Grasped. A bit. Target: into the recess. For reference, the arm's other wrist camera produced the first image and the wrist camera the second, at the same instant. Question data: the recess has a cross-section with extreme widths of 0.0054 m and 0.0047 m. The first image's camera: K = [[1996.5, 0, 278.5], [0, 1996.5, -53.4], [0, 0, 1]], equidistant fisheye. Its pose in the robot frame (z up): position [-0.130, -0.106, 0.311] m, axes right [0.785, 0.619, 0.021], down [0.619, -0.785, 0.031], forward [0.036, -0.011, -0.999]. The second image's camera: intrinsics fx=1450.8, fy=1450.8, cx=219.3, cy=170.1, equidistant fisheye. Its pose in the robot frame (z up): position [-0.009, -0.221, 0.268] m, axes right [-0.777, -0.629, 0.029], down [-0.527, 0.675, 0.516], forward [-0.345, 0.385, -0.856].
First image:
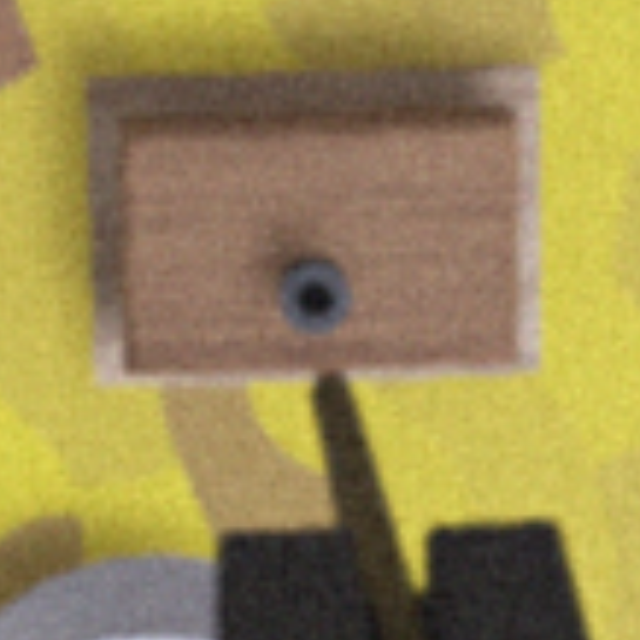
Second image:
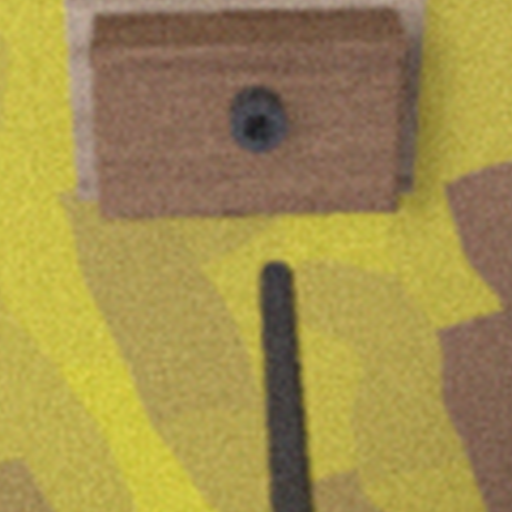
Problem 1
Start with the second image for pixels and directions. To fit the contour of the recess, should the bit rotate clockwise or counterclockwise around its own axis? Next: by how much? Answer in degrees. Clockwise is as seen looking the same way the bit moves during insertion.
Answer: Hard to tell from this view: somewhere between 17.0° clockwise and 19.0° counterclockwise. A closer look or another angle would help.

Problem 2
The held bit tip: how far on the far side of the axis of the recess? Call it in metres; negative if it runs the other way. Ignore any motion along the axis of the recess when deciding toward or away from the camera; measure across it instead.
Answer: -0.0010

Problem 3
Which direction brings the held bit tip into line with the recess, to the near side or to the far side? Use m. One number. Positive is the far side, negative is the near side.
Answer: 0.0010
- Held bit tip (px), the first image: (330, 390)
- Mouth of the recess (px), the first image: (315, 299)
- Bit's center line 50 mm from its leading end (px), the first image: (370, 539)
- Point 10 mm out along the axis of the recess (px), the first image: (318, 316)
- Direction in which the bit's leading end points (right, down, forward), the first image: [-0.04, -0.02, 1.00]
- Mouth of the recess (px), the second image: (258, 128)
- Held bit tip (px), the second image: (275, 271)
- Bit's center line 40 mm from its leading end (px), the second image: (290, 475)
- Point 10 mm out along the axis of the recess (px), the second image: (262, 160)
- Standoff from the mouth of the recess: 0.0413 m
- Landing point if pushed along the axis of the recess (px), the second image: (259, 122)
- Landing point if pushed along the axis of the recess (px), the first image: (315, 308)
